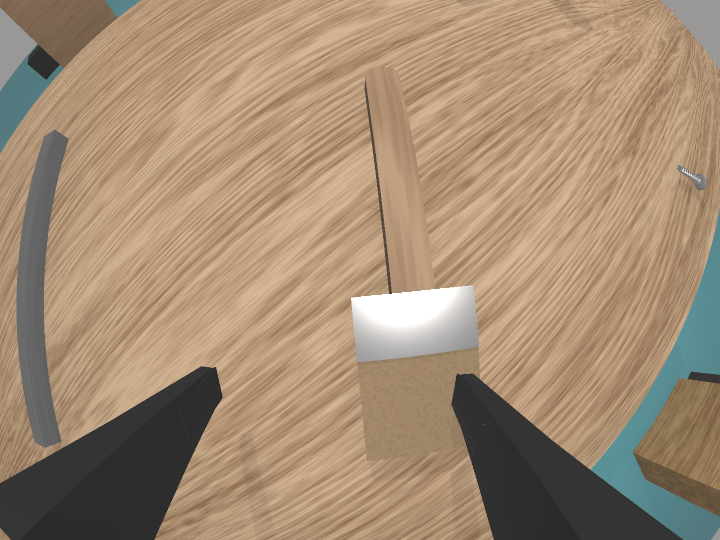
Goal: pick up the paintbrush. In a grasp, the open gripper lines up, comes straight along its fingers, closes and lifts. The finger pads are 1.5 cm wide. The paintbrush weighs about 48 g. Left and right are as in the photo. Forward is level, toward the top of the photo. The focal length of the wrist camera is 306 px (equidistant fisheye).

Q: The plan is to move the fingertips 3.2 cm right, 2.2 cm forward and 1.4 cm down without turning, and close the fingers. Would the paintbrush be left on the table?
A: No

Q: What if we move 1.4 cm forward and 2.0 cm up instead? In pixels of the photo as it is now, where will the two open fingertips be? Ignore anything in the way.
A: (193, 354) and (472, 362)

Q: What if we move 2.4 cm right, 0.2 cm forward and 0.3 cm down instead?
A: (278, 380) and (505, 376)

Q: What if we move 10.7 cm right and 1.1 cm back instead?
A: (487, 409) and (635, 379)
